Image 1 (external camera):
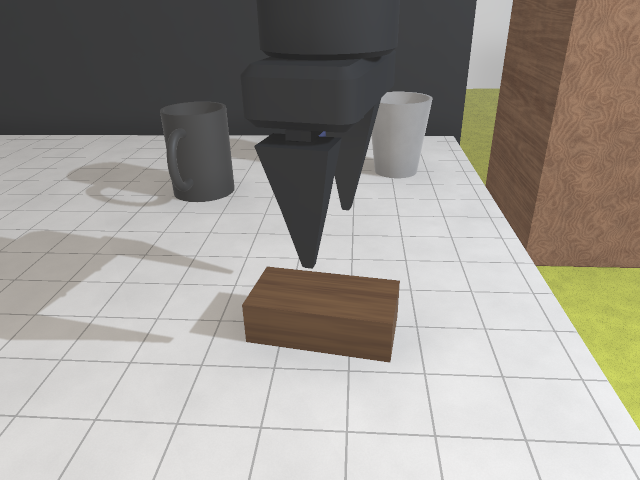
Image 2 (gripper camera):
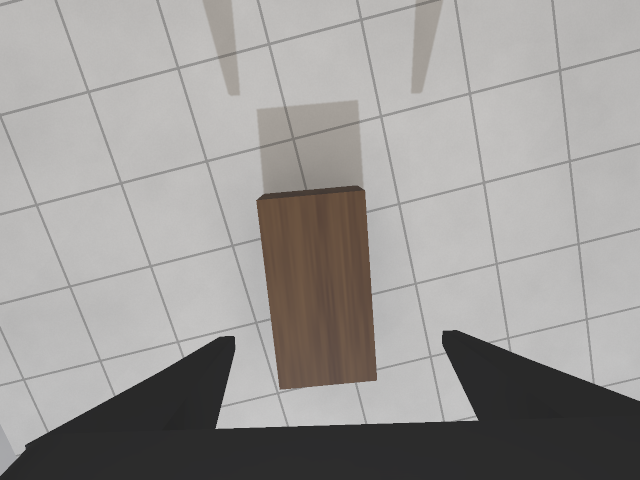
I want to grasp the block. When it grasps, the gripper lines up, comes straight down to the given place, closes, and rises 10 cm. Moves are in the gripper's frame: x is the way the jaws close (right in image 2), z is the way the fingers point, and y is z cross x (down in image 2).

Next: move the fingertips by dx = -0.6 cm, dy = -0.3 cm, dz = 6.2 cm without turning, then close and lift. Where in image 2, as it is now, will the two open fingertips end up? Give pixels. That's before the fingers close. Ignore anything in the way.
[244, 284] and [393, 280]

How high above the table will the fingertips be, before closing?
1.0 cm

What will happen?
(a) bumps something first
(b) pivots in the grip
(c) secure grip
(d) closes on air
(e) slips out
c
